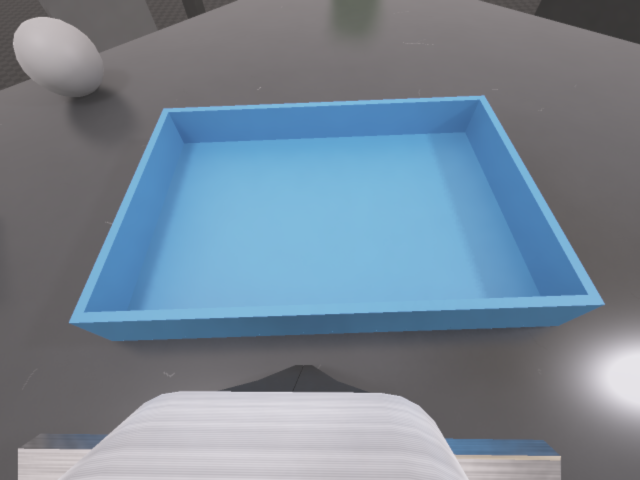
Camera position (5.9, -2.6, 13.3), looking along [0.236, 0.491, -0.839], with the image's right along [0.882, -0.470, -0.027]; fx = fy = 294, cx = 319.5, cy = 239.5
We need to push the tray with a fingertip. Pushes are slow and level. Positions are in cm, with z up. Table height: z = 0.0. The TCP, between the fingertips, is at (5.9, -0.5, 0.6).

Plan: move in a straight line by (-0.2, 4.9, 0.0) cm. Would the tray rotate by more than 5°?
Yes

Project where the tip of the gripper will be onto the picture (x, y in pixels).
(255, 278)

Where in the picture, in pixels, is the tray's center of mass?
(327, 206)
